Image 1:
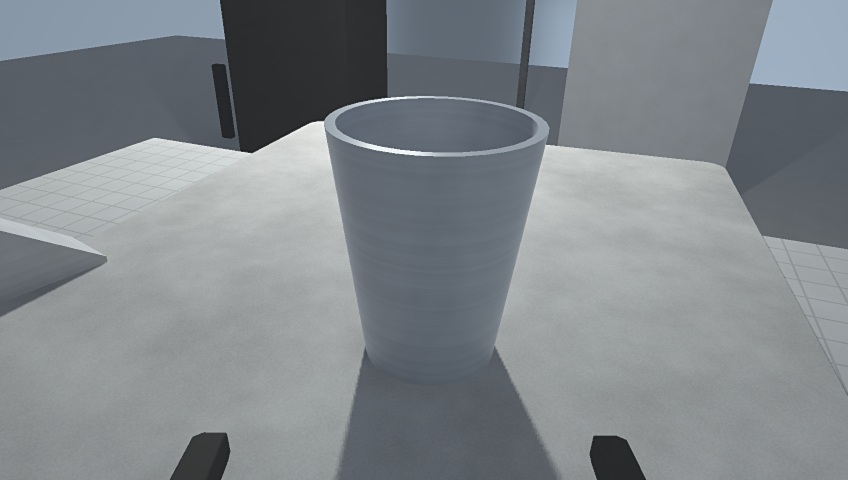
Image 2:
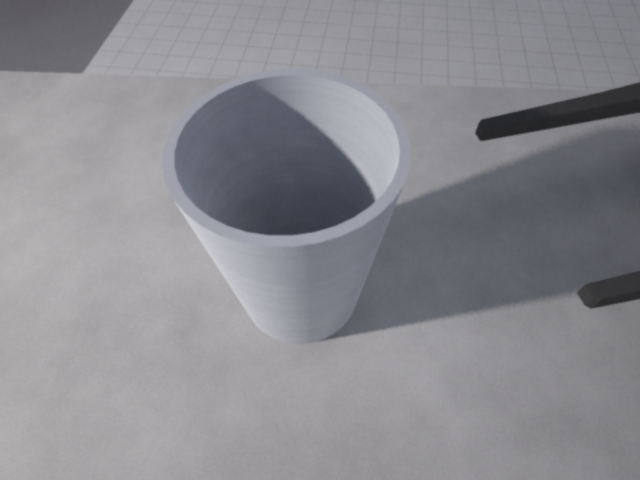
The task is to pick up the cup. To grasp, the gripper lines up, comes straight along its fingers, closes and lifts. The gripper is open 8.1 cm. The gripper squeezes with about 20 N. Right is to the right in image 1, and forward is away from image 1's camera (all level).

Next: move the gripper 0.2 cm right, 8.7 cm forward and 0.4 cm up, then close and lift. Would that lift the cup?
Yes.

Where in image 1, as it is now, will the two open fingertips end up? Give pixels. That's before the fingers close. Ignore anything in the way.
(309, 245) and (533, 248)

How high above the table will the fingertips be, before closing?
4.8 cm

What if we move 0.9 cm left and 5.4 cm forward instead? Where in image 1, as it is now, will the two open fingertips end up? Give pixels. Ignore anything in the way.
(253, 306) and (514, 309)

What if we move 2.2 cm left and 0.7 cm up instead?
(122, 416) and (496, 419)

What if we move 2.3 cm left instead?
(123, 442) and (487, 444)
